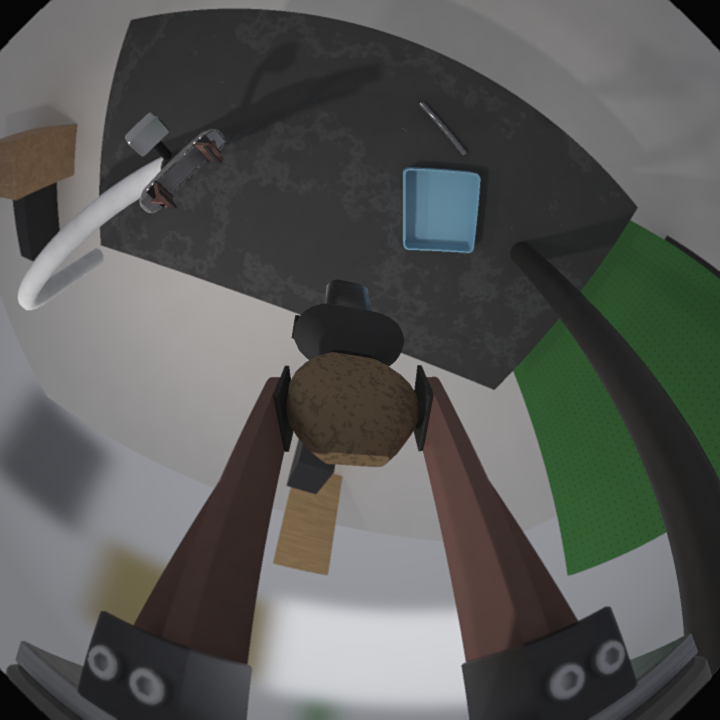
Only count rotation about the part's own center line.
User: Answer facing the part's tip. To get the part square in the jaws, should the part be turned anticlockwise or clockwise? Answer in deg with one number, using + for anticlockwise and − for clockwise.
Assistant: -14
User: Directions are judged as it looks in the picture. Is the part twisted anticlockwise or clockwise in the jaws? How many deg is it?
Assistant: Clockwise, 14°
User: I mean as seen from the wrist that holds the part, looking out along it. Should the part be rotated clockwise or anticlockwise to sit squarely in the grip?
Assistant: Anticlockwise
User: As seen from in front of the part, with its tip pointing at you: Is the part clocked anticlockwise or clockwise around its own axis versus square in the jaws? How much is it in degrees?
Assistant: Anticlockwise, 14°
